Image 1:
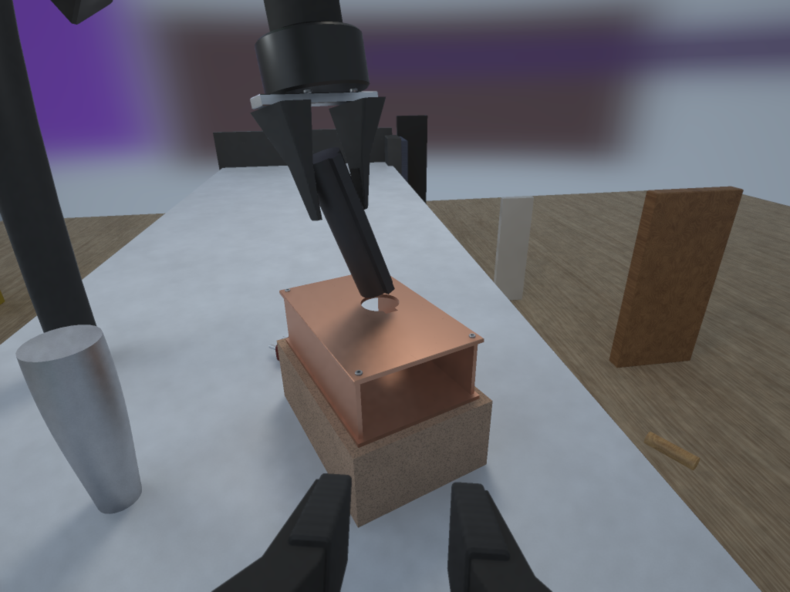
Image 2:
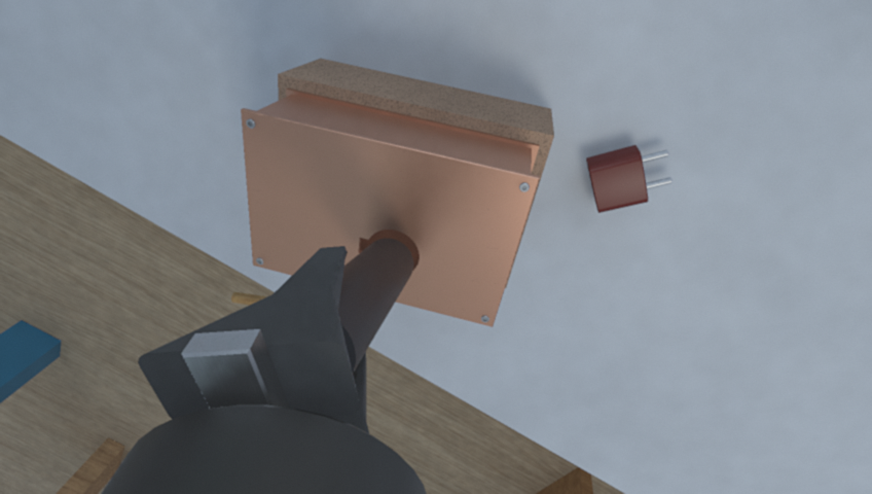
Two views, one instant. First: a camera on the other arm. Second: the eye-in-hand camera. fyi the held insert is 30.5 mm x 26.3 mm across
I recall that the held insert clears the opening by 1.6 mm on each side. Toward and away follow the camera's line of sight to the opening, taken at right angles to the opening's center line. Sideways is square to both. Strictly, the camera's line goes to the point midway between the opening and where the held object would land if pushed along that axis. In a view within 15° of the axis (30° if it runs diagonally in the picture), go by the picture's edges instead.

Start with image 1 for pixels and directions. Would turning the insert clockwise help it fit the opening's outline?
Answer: Yes.
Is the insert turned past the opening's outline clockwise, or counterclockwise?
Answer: counterclockwise
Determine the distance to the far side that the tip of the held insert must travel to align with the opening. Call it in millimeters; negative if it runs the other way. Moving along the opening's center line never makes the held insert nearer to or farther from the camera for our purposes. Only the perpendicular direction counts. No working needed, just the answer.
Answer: 0
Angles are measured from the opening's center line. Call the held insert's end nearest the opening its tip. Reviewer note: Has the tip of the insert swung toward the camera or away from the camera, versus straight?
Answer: The tip has swung 8° away from the camera.
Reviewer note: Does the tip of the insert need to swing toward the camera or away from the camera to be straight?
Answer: The tip needs to swing 8° toward the camera.
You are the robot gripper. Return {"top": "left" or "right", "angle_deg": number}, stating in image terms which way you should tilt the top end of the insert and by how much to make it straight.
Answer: {"top": "right", "angle_deg": 18}
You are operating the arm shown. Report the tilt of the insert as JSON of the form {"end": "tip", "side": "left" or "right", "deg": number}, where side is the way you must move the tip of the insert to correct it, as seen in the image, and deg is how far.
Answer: {"end": "tip", "side": "left", "deg": 18}
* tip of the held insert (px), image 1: [376, 287]
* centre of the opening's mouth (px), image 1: [380, 302]
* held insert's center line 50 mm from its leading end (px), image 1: [351, 229]
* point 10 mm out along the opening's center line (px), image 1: [379, 290]
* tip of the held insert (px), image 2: [388, 263]
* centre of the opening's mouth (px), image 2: [392, 253]
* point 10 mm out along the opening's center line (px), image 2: [387, 263]
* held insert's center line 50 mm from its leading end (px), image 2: [361, 294]
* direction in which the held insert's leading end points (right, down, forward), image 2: [0.10, -0.20, 0.97]
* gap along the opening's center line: 13 mm
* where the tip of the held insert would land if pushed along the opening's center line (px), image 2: [395, 250]
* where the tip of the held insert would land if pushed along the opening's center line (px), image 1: [376, 302]
